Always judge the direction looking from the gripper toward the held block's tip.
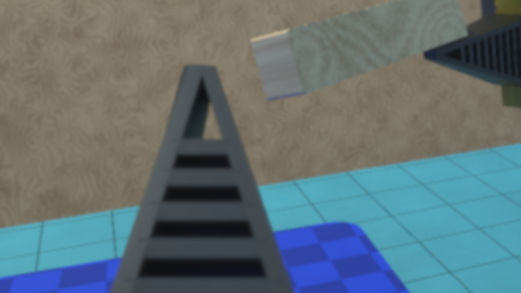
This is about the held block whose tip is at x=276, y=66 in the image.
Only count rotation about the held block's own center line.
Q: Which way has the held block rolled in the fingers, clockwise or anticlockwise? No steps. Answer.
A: clockwise
